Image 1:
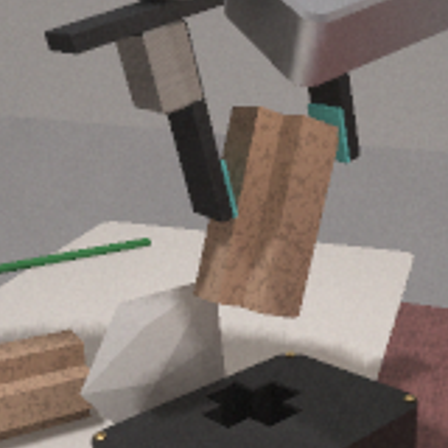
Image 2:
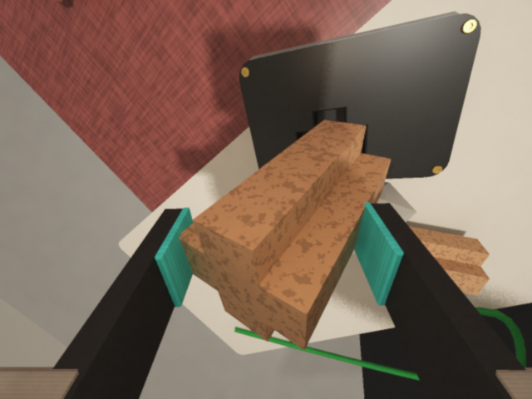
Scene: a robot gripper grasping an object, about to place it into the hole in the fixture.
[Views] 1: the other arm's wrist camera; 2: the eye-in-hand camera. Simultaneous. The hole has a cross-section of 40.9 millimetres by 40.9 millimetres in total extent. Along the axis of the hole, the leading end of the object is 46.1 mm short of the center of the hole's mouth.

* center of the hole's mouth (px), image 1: x=250, y=402
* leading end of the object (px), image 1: x=247, y=305
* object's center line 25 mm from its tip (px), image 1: x=260, y=242
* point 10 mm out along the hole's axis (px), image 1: x=249, y=380
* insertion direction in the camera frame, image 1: [0.03, 0.92, 0.39]
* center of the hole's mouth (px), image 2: x=330, y=144
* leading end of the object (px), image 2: x=338, y=166
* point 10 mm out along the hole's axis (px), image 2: x=330, y=150
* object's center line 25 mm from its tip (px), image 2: x=314, y=194
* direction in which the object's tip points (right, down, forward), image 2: [0.57, -0.53, 0.63]
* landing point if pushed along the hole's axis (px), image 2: x=338, y=133
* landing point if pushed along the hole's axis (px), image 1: x=252, y=410
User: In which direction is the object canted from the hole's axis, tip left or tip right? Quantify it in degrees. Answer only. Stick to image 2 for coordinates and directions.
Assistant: 21 degrees right
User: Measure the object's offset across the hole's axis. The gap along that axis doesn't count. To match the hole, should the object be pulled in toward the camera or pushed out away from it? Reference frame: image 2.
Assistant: Pushed out
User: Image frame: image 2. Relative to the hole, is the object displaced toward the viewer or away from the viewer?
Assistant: Toward the viewer
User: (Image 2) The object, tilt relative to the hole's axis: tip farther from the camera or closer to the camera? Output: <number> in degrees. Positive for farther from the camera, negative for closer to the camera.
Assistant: -2
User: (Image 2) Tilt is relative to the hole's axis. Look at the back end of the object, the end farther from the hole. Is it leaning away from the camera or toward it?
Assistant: Away
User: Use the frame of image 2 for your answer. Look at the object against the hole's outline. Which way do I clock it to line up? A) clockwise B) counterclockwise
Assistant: B
